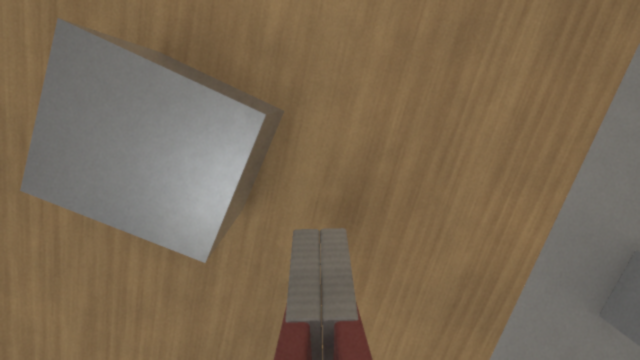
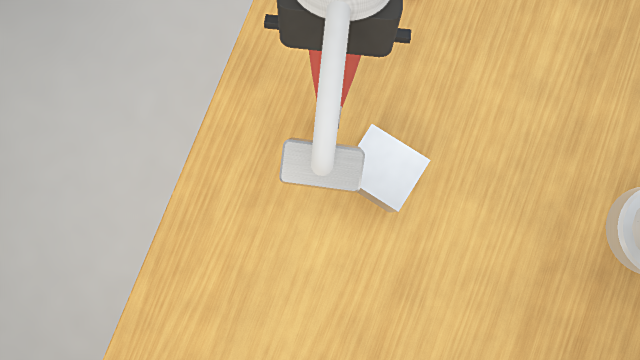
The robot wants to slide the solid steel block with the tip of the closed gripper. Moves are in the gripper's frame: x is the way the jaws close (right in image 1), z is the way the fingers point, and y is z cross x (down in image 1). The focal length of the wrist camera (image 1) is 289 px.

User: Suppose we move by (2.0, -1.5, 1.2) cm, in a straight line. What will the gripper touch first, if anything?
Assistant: Nothing

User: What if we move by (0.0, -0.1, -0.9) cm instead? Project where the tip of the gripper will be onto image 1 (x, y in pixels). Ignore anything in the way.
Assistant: (320, 266)
